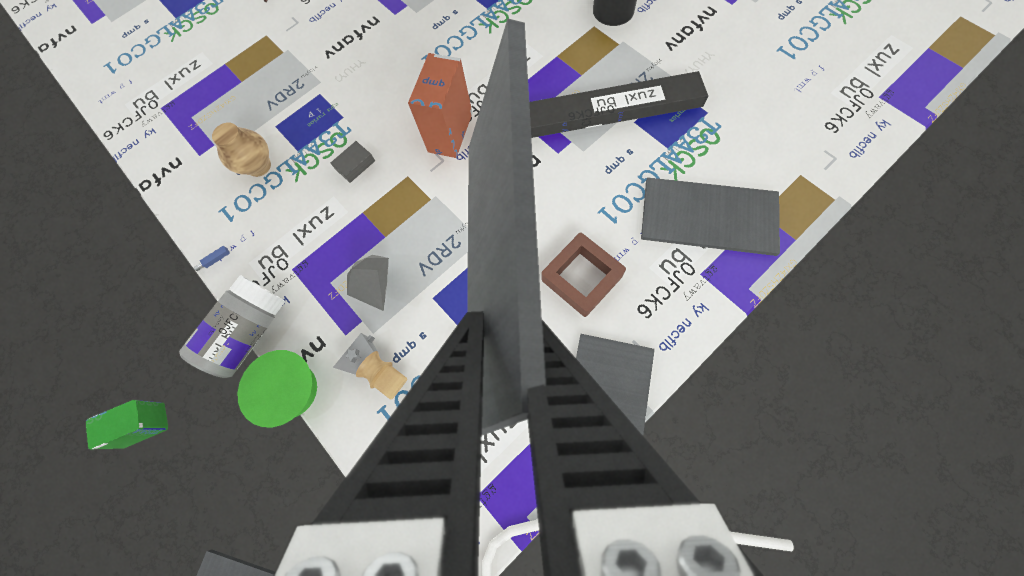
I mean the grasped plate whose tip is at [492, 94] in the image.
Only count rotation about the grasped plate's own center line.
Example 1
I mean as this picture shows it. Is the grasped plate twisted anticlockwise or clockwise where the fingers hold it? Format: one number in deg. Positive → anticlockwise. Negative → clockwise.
-16
